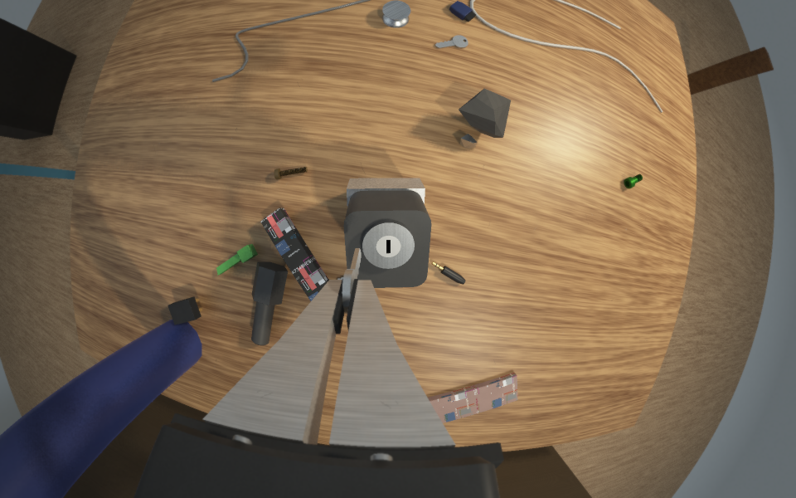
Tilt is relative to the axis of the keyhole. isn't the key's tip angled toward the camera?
yes

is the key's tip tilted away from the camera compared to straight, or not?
no

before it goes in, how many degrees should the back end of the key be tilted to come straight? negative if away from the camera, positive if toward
+2°

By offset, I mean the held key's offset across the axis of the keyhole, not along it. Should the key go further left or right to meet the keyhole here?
right

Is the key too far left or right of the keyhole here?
left

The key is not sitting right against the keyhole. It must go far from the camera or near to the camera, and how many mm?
Far from the camera, by 7.3 mm.

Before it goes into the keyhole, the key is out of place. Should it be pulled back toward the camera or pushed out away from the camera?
Pushed out

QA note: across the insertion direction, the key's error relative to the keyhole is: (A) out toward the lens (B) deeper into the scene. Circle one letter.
A

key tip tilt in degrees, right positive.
4

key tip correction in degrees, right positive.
-4
